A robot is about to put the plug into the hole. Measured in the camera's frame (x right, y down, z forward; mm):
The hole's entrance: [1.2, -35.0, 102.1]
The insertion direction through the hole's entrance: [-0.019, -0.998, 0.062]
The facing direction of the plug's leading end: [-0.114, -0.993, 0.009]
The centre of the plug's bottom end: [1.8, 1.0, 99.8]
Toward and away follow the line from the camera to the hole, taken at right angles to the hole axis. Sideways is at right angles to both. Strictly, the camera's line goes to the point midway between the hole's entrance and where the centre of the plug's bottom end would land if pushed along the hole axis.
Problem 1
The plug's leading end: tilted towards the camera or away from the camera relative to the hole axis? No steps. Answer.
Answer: towards

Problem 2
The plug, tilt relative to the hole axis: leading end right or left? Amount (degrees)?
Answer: left, 5.4°

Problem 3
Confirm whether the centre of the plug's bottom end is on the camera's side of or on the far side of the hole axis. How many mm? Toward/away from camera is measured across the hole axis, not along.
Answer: 0.0 mm

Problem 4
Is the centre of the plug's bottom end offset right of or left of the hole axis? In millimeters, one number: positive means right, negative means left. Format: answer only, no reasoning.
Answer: 0.0
